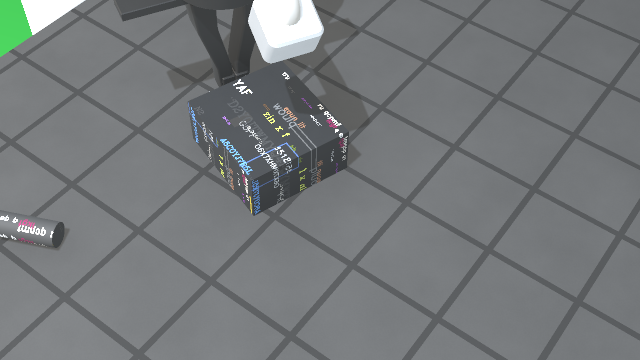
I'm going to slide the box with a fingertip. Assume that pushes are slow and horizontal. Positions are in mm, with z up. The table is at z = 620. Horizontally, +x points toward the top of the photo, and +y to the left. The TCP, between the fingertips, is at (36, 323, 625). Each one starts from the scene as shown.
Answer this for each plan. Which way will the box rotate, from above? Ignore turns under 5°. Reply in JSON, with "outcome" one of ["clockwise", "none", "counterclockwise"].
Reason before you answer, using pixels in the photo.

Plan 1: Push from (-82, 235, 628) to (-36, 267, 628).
Center of mass: (268, 135)
Path: (361, 214) to (311, 157)
Looking along the push, its line passes 17 mm right of the center of mass.
Pushing on the right turns it counterclockwise.
Answer: {"outcome": "counterclockwise"}

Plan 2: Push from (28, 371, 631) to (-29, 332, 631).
Center of mass: (268, 135)
Path: (162, 84) to (212, 146)
Looking along the push, its line passes 33 mm right of the center of mass.
Pushing on the right turns it counterclockwise.
Answer: {"outcome": "counterclockwise"}

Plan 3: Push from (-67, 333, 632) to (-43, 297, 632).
Center of mass: (268, 135)
Path: (204, 191) to (263, 161)
Looking along the push, its line passes 14 mm right of the center of mass.
Pushing on the right turns it counterclockwise.
Answer: {"outcome": "counterclockwise"}
